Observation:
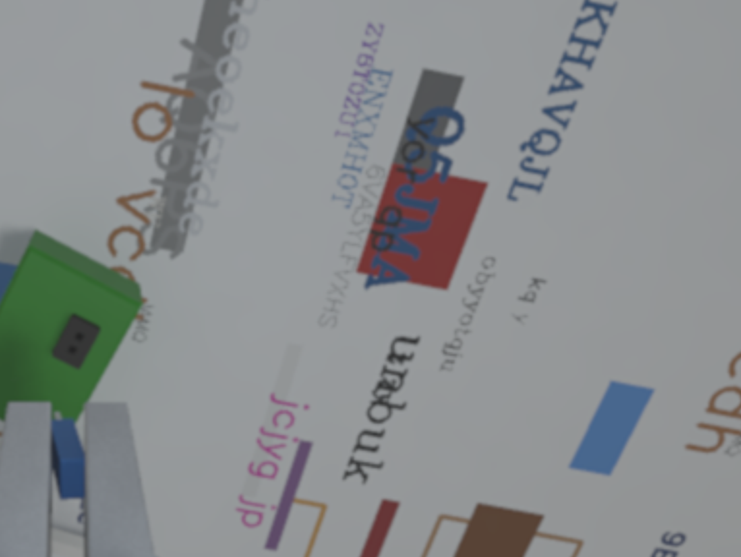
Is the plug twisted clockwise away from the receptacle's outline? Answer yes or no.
No
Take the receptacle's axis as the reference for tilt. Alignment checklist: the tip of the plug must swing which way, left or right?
right
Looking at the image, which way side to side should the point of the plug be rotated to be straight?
Right
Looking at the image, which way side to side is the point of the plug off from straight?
Left
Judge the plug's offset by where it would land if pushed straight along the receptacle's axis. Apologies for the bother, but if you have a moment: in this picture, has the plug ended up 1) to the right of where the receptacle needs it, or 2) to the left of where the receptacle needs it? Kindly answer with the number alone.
2
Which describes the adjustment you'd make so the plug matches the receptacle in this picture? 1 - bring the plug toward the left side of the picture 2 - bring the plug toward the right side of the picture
2
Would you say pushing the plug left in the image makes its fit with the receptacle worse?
Yes
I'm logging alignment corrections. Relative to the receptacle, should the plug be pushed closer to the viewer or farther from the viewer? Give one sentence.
It should be pushed closer to the viewer.
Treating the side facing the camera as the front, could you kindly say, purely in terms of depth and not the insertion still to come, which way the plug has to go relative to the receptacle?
Toward the front
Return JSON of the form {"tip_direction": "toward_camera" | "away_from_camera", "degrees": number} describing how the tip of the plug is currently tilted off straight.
{"tip_direction": "toward_camera", "degrees": 3}
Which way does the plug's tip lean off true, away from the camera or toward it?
Toward
